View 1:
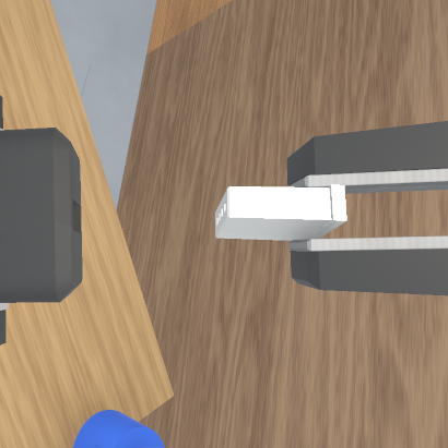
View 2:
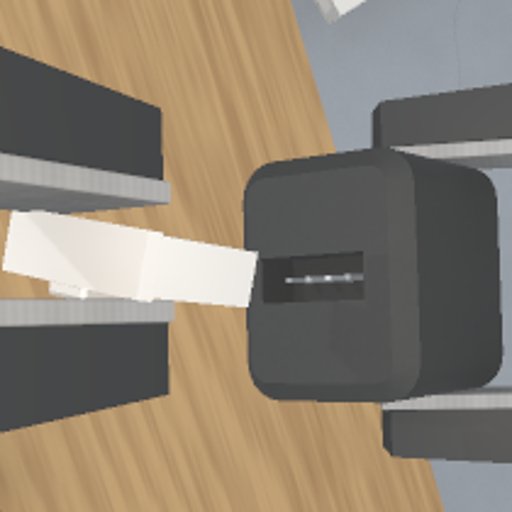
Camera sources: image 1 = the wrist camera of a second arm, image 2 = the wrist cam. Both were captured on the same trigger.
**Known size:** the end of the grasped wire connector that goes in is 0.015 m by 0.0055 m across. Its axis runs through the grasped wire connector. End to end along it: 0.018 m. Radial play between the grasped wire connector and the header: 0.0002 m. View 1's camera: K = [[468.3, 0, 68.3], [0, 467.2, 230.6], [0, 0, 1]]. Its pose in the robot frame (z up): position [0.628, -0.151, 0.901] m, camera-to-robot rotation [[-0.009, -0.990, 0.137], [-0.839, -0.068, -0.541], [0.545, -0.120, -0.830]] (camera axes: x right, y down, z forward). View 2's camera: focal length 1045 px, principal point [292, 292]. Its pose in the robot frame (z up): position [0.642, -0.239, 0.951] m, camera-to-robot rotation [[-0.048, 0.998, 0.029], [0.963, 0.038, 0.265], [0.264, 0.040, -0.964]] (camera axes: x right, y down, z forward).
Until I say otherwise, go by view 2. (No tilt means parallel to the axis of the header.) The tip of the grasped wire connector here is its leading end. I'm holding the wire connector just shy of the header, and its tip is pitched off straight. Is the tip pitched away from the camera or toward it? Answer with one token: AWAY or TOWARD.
AWAY
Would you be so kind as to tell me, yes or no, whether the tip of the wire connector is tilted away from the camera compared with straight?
Yes
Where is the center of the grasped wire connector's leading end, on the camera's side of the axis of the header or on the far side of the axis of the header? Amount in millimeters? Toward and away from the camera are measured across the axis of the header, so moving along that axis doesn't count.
3.7 mm to the camera's side
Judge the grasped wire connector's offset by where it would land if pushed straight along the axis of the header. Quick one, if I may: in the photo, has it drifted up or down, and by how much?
Up, 0.7 mm
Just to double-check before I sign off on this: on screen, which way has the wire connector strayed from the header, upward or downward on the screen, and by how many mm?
Upward, 0.7 mm
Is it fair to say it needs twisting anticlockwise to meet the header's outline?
Yes
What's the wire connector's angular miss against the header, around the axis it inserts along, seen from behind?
12 degrees clockwise
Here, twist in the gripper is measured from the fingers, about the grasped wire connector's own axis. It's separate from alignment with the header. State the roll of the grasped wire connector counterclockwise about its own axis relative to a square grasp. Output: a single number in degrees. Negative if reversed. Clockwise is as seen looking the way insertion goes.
-12
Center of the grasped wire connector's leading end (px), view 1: [220, 214]
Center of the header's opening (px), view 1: [76, 217]
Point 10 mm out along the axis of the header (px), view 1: [127, 215]
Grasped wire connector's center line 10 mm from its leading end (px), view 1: [278, 215]
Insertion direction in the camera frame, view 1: [-0.99, 0.02, 0.12]
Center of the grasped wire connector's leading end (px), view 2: [195, 268]
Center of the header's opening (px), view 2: [311, 278]
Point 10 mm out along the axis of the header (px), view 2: [263, 277]
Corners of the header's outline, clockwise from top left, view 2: [261, 258], [362, 251], [364, 299], [262, 303]
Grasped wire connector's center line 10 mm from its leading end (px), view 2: [131, 259]
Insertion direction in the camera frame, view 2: [0.57, 0.00, 0.82]
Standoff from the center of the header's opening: 26.9 mm
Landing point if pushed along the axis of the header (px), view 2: [335, 273]
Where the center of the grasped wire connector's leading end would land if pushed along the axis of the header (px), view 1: [75, 218]
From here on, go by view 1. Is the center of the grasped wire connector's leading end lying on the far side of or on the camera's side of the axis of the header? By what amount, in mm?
3.7 mm to the camera's side
